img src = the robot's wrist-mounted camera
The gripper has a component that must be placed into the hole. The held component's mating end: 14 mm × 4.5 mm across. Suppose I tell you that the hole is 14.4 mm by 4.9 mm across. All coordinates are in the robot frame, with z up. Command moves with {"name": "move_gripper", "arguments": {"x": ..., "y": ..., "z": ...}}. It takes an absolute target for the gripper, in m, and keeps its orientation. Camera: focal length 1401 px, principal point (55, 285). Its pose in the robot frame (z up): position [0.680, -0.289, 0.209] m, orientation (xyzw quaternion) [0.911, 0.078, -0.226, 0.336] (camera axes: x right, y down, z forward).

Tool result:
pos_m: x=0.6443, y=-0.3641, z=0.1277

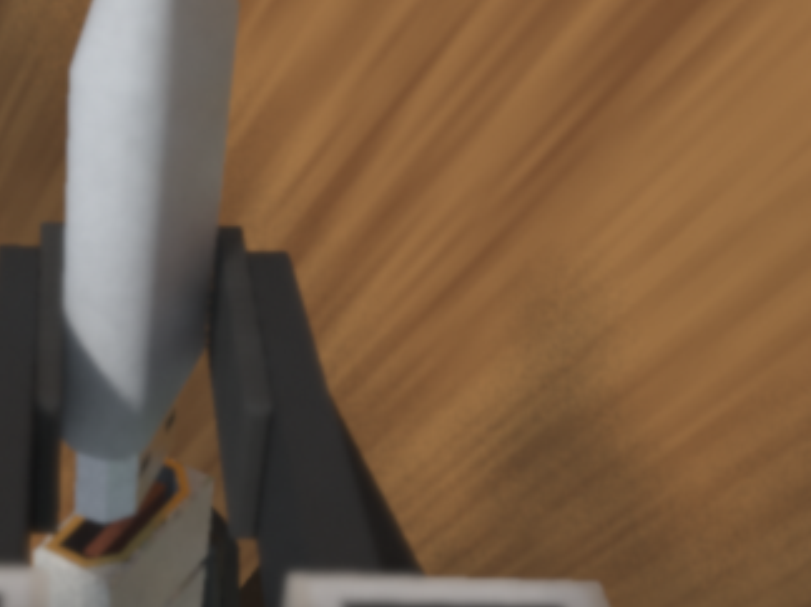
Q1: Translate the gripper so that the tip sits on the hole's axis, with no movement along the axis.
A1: {"name": "move_gripper", "arguments": {"x": 0.6442, "y": -0.3641, "z": 0.1278}}
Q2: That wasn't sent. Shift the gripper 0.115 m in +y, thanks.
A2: {"name": "move_gripper", "arguments": {"x": 0.6443, "y": -0.2491, "z": 0.1277}}
